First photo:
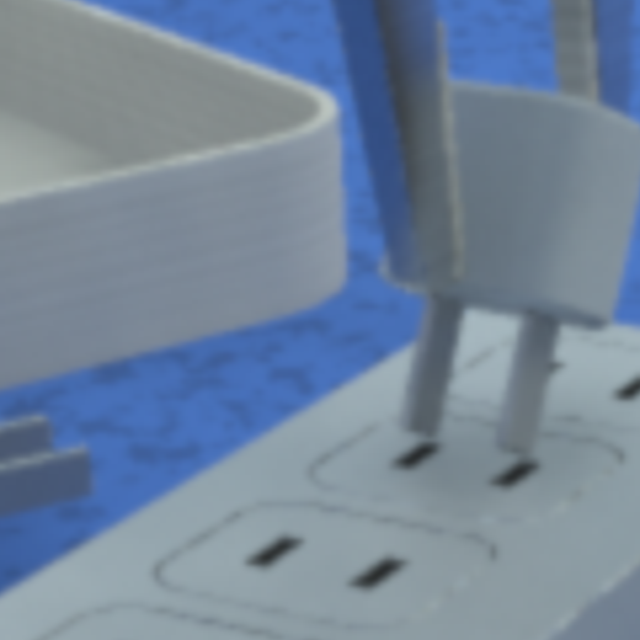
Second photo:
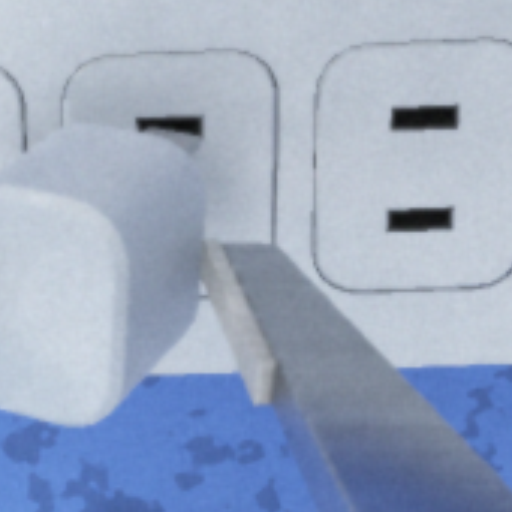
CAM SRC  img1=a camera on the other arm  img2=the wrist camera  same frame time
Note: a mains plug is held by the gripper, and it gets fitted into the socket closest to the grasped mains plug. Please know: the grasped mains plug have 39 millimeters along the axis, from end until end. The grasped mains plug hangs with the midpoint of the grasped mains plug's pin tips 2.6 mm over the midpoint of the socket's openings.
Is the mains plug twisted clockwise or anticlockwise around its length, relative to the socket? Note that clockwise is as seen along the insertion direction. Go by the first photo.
clockwise
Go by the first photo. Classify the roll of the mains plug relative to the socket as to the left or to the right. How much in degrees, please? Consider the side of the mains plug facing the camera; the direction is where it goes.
left, 4 deg
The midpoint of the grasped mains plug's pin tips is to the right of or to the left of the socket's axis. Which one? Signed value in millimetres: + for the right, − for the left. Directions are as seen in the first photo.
-0.1
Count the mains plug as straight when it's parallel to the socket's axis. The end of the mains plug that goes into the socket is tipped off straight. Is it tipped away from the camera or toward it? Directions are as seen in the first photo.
toward
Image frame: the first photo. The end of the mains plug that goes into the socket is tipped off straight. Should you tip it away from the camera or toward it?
away
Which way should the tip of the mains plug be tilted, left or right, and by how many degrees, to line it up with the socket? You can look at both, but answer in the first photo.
Right, 14 degrees
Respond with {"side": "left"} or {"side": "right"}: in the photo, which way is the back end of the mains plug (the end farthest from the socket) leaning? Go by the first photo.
{"side": "right"}
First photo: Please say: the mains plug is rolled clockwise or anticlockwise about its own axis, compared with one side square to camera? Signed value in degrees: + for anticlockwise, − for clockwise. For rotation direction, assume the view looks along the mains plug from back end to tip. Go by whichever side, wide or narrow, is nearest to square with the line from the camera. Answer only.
-31
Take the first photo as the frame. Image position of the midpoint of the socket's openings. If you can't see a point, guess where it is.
[466, 464]
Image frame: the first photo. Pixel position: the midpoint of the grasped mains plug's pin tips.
[464, 442]
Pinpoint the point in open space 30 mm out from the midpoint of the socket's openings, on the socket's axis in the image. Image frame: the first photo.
[456, 207]
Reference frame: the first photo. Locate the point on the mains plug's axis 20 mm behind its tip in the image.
[502, 268]
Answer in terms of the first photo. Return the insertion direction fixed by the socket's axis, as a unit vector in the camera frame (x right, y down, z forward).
[0.00, 0.91, 0.41]
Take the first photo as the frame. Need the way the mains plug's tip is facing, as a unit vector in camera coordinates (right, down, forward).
[-0.21, 0.98, -0.01]
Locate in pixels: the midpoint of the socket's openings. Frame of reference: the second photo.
[169, 179]
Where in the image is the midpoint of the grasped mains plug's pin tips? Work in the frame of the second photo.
[172, 188]
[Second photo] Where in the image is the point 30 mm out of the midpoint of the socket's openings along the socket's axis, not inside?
[202, 280]
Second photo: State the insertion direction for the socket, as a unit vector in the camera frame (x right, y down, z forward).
[0.05, -0.34, 0.94]
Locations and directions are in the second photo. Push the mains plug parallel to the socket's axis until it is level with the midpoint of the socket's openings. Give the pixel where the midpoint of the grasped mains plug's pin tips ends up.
[169, 180]
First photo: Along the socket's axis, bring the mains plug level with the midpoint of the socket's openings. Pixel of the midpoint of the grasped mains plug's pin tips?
[465, 464]
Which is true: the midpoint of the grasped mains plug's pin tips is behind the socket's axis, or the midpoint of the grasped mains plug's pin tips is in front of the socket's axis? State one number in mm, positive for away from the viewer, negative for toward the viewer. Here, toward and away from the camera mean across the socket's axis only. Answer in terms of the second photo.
0.1
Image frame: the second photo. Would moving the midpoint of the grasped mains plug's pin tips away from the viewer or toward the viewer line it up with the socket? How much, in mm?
toward, 0.1 mm
